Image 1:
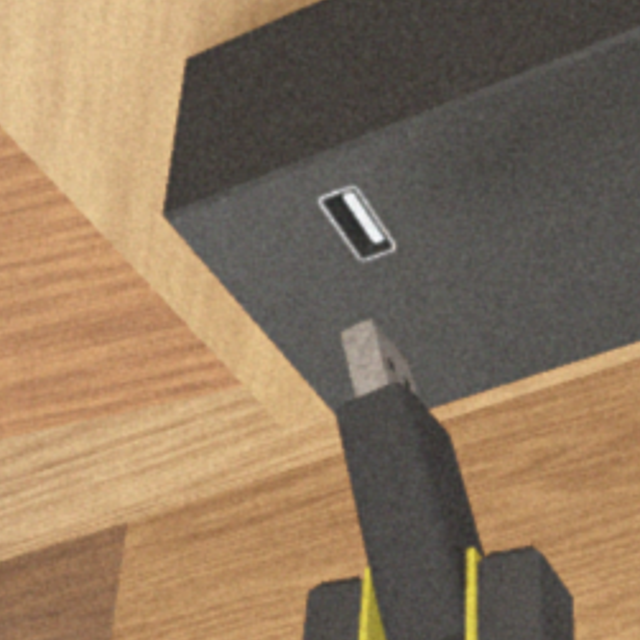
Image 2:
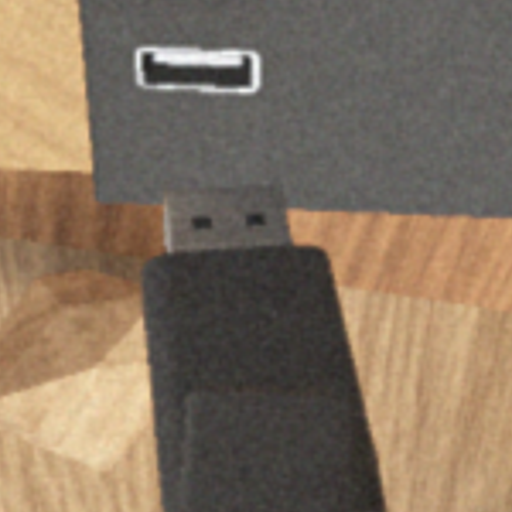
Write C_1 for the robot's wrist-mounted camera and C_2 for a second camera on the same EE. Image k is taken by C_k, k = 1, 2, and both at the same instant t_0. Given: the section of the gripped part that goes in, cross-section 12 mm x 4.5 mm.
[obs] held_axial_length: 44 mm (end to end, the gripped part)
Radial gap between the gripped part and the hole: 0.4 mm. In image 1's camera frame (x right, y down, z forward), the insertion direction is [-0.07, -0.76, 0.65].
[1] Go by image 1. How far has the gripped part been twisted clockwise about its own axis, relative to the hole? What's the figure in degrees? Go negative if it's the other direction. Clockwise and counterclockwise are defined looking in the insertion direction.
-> 1

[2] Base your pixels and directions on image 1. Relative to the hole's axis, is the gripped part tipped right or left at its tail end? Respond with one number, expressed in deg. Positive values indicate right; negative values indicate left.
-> 10

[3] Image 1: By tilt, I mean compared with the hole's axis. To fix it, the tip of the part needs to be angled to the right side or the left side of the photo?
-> It needs to be angled to the right side.

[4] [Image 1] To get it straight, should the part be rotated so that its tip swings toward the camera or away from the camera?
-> Away from the camera

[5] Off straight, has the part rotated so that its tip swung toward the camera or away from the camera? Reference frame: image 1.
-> Toward the camera

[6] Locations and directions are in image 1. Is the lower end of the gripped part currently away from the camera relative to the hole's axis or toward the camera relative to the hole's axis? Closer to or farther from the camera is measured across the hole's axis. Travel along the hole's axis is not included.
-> Away

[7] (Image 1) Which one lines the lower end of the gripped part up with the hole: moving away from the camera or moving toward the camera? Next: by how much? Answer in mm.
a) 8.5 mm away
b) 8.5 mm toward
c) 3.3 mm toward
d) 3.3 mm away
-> c
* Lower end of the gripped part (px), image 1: (374, 346)
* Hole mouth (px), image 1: (358, 224)
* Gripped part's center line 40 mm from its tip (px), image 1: (447, 631)
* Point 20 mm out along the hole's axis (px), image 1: (359, 330)
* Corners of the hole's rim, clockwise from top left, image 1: (319, 199), (353, 186), (394, 248), (362, 259)
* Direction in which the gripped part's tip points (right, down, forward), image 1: [-0.25, -0.80, 0.55]
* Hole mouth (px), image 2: (197, 69)
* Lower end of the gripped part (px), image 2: (221, 201)
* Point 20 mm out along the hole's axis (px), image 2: (184, 202)
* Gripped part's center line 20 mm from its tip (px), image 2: (245, 342)
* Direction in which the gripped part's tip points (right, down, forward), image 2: [-0.15, -0.63, 0.76]
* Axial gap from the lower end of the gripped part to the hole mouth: 19.9 mm
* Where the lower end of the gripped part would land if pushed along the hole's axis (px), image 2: (231, 69)
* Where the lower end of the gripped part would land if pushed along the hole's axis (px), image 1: (372, 241)

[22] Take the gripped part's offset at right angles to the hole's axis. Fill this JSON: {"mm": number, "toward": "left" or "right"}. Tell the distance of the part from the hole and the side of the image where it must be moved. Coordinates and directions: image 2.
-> {"mm": 3.7, "toward": "left"}

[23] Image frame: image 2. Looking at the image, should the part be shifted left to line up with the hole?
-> Yes
